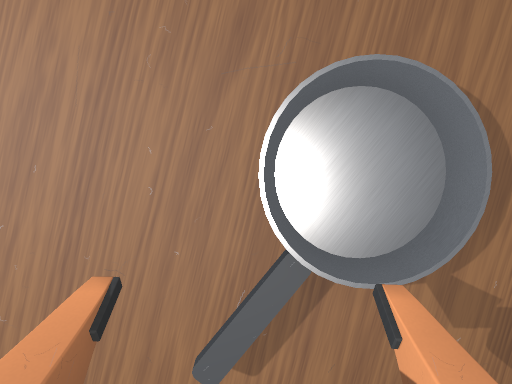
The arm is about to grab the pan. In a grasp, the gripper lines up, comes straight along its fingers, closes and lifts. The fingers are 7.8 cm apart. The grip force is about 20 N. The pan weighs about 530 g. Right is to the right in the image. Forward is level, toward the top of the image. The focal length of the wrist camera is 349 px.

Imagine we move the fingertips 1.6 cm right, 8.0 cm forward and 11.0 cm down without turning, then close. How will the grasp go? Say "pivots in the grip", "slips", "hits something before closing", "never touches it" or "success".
never touches it

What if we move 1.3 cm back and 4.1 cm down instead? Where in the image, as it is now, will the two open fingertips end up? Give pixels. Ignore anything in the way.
[158, 278] and [339, 283]

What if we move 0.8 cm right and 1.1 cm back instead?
[149, 315] and [398, 322]
